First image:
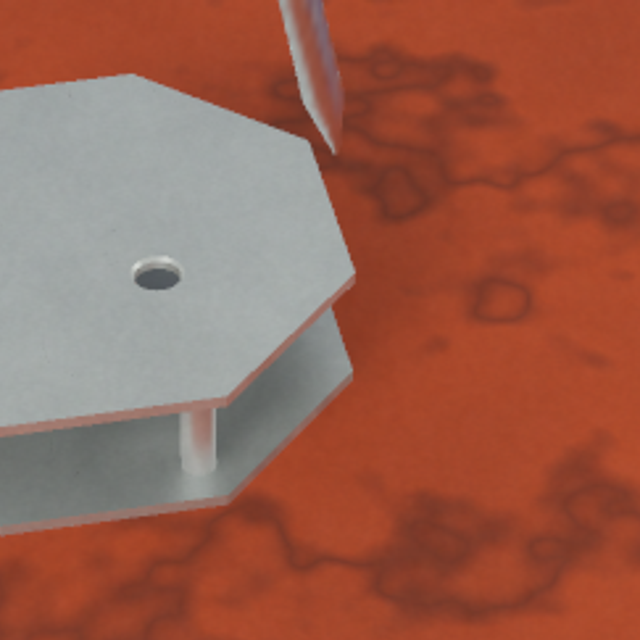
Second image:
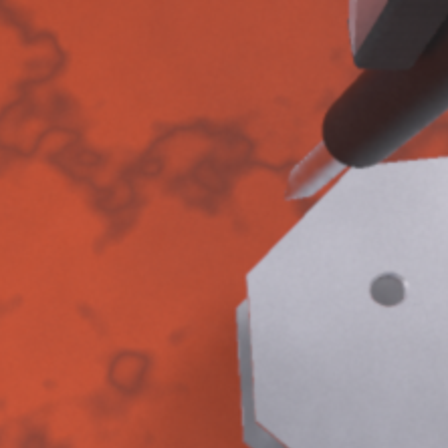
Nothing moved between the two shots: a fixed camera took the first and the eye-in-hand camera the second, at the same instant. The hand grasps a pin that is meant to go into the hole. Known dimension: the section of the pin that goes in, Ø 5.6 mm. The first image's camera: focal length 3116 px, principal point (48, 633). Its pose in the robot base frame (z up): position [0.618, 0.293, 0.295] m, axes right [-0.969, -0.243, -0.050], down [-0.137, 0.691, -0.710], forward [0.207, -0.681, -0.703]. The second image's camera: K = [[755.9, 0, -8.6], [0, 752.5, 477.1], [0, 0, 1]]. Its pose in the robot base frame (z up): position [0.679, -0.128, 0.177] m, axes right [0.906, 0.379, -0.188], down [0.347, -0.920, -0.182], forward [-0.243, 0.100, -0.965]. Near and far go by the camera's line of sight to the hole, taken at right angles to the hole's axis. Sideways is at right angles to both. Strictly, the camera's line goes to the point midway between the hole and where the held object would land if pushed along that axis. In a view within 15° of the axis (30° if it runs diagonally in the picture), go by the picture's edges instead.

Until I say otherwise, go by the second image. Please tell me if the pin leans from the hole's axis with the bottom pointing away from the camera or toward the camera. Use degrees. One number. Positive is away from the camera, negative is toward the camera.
5.0
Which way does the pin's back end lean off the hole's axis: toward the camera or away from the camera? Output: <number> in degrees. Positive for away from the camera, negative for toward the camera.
-5.0
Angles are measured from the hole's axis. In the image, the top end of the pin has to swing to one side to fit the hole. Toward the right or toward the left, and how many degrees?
Toward the left, 15.1°
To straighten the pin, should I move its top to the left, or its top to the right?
Top to the left
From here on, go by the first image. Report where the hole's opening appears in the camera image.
(157, 273)
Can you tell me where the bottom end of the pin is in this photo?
(336, 152)
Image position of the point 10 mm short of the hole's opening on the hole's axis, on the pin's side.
(155, 216)
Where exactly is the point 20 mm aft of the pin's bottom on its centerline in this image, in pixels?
(304, 18)
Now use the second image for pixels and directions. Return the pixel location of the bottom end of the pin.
(285, 197)
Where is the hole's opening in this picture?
(388, 289)
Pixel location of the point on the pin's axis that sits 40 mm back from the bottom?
(406, 88)
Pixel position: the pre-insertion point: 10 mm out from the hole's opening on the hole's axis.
(405, 267)
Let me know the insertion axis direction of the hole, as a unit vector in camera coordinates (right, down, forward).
[0.19, 0.18, 0.97]
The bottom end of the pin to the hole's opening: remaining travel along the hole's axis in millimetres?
24 mm
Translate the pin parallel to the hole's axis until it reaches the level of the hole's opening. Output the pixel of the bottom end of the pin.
(264, 257)
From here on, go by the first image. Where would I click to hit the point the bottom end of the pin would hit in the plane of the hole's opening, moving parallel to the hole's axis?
(334, 291)
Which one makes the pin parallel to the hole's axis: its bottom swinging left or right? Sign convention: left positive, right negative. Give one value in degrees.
12.7
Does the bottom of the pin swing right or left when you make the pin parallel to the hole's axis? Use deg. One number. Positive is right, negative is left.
-12.7
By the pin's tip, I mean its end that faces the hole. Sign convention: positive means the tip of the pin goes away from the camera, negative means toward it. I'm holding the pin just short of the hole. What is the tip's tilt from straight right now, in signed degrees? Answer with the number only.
-9.6
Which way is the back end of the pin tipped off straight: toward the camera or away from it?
The back end is tipped away from the camera.
